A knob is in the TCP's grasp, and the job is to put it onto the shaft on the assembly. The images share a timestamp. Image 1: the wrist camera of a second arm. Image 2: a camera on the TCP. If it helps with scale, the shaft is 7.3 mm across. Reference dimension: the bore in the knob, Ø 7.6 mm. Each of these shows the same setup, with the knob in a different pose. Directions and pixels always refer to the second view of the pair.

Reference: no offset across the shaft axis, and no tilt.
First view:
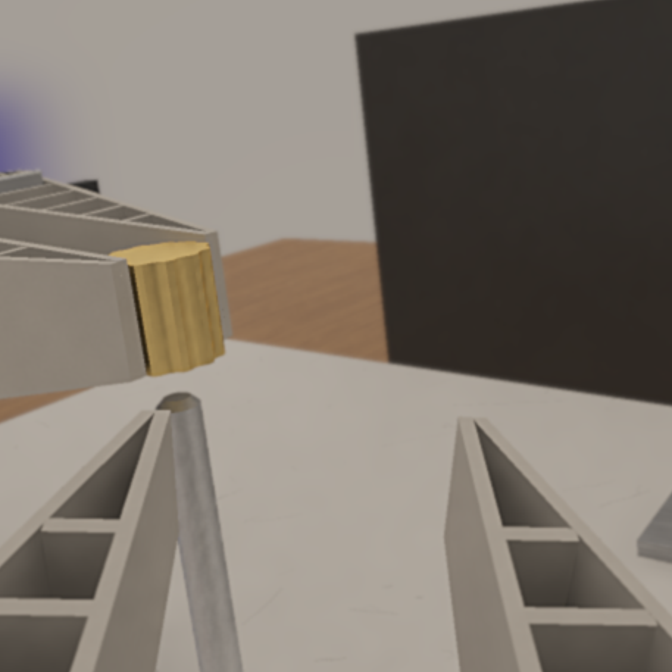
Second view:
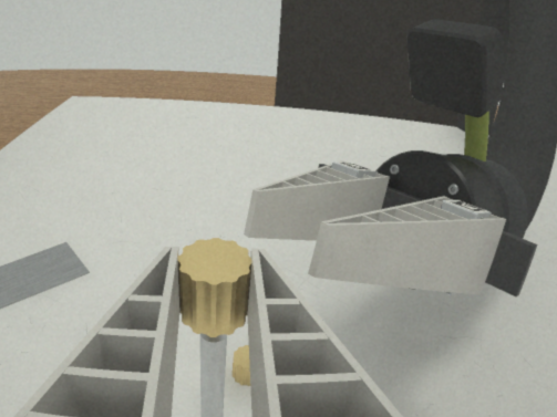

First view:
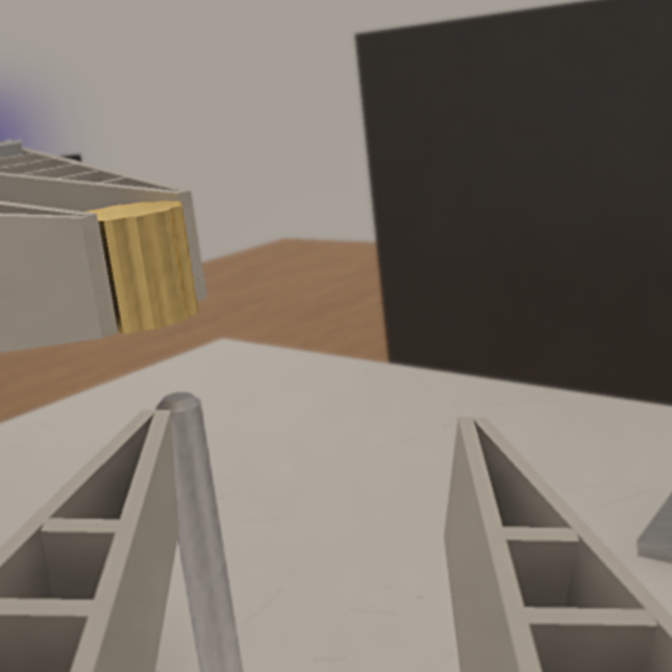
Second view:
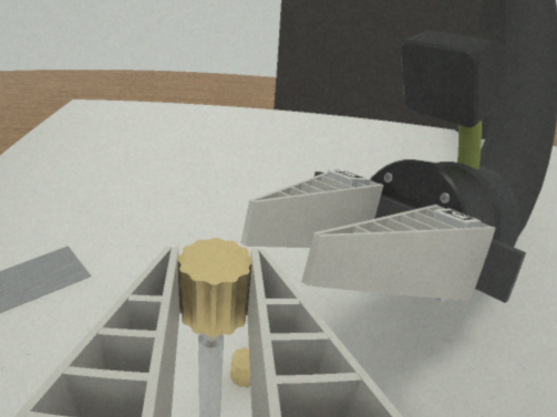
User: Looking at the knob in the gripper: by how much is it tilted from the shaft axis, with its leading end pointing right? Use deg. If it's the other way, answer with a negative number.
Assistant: 0
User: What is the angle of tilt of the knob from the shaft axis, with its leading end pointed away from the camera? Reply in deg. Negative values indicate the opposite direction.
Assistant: 0
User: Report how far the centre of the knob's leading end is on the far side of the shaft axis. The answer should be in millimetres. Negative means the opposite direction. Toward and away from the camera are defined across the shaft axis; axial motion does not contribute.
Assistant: -4
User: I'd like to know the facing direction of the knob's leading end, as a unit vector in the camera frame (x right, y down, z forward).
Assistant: [-0.03, 0.86, 0.50]

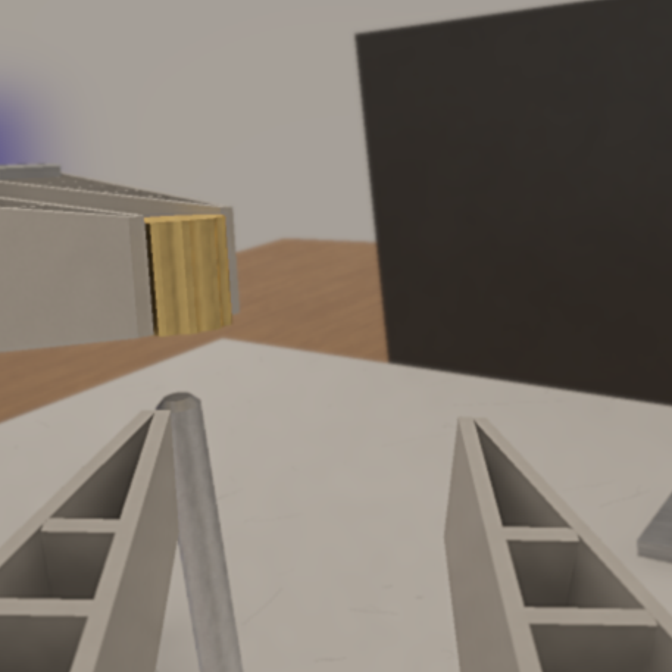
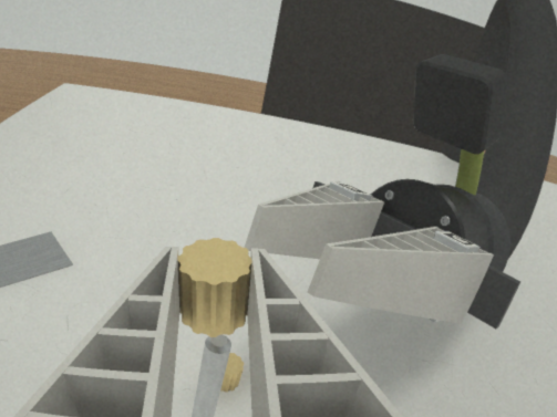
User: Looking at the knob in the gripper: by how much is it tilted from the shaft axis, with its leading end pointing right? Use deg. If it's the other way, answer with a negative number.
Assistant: +6
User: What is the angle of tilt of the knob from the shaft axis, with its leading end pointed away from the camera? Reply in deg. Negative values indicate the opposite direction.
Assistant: +1
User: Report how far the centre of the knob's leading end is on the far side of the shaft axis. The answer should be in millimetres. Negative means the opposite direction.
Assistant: 0
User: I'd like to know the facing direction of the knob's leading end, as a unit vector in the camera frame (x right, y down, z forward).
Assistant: [-0.03, 0.86, 0.50]

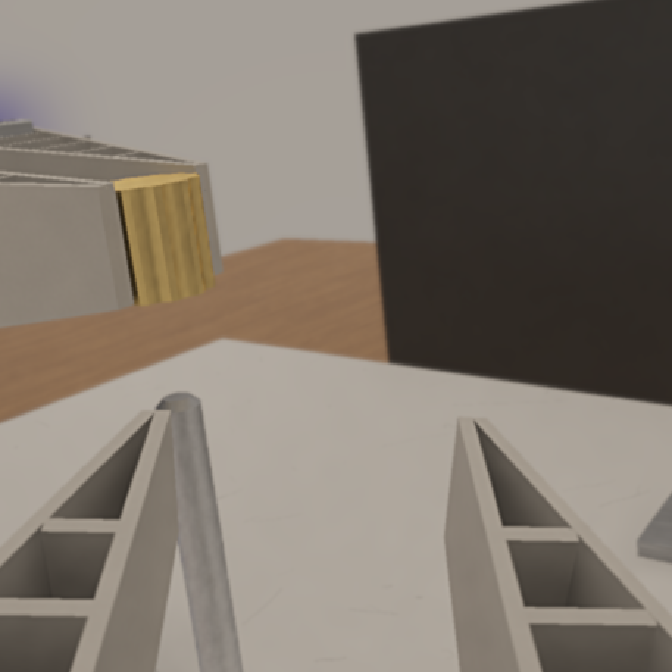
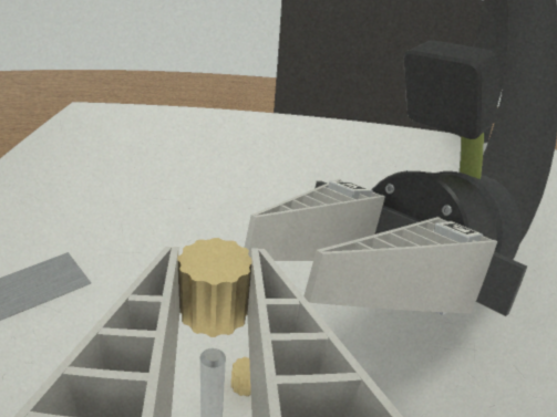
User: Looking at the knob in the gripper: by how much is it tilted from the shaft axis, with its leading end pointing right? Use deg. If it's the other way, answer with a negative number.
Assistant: 0
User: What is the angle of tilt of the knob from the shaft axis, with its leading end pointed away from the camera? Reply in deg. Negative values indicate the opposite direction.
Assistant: 0
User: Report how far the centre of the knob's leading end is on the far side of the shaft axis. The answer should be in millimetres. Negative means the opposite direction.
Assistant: 0
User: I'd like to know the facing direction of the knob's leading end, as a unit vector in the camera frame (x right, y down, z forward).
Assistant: [-0.04, 0.86, 0.50]

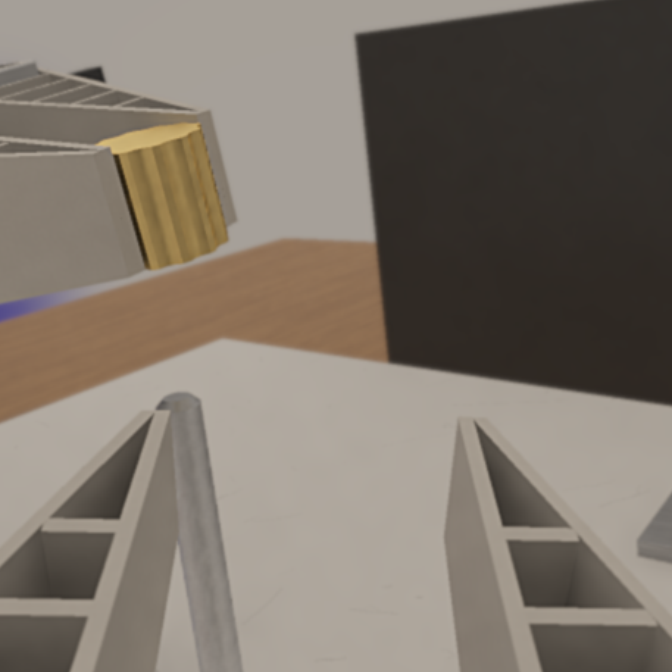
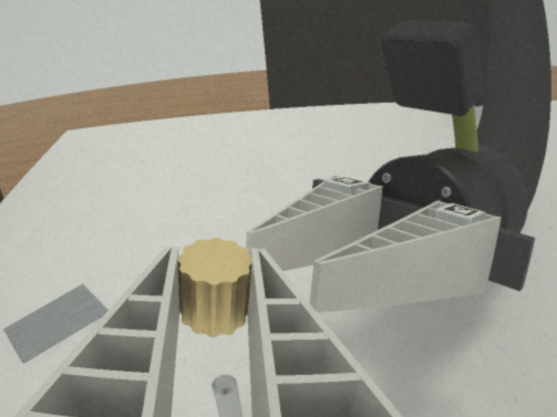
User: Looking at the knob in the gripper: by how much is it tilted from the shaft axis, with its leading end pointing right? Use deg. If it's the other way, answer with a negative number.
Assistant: -8
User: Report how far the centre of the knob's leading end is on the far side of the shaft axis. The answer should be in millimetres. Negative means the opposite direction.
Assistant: +5
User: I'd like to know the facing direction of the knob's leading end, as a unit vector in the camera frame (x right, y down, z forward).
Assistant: [-0.03, 0.86, 0.50]

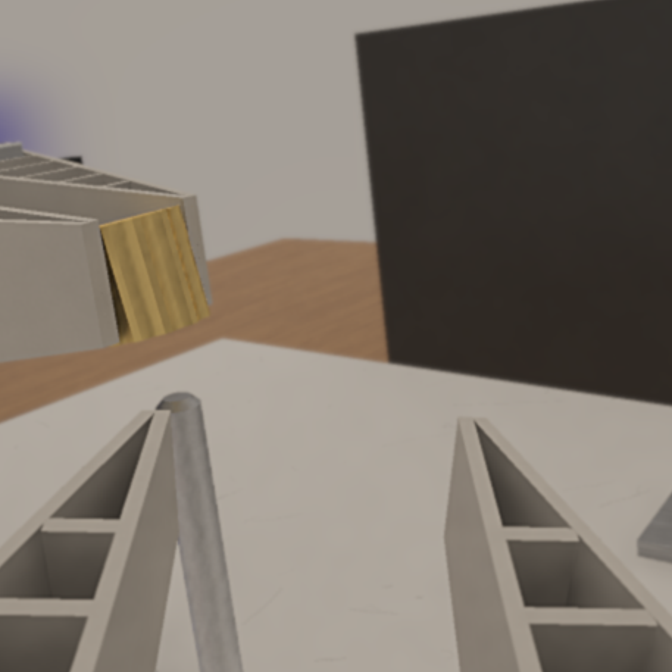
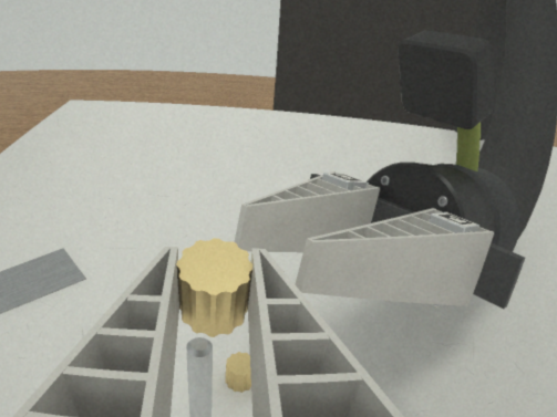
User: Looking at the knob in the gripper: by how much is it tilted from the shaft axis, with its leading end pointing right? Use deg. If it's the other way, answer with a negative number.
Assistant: 0
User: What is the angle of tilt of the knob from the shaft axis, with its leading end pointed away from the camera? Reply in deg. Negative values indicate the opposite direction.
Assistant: +9
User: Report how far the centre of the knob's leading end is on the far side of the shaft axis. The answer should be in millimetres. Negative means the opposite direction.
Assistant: +1
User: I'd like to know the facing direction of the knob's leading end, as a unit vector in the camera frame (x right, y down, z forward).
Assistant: [-0.04, 0.77, 0.64]
